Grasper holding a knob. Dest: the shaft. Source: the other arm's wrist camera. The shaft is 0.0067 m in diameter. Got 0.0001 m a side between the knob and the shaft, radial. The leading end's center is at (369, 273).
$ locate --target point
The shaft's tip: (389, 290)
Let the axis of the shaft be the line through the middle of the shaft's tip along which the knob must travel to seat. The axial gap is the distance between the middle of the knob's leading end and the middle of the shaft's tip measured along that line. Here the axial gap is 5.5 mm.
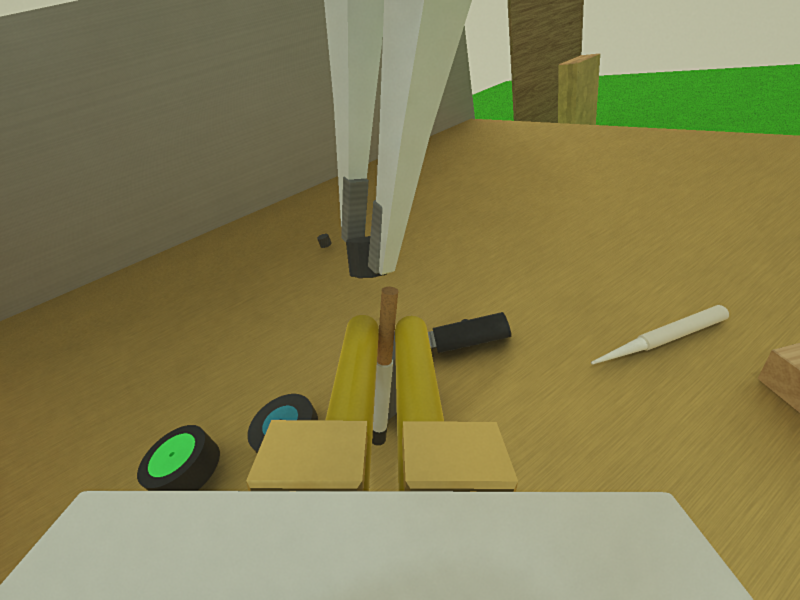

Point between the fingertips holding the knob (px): (366, 253)
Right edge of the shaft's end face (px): (398, 291)
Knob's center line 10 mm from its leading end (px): (367, 248)
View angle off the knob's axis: 77 degrees
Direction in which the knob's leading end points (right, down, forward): [0.07, 0.95, 0.30]
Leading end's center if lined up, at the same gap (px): (390, 278)
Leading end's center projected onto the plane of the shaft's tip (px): (369, 285)
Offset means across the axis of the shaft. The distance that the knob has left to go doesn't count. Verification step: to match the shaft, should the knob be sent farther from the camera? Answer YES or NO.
NO
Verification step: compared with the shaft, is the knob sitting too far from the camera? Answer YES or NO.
YES
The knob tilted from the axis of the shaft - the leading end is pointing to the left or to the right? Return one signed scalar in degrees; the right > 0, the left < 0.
8
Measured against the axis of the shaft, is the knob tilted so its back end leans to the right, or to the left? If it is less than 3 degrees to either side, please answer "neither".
Left
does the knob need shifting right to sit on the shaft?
yes
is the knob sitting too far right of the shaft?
no
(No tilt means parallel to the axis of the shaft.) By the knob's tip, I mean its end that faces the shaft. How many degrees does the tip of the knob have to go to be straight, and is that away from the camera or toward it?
15°, away from the camera
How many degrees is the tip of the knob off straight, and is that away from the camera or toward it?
15°, toward the camera
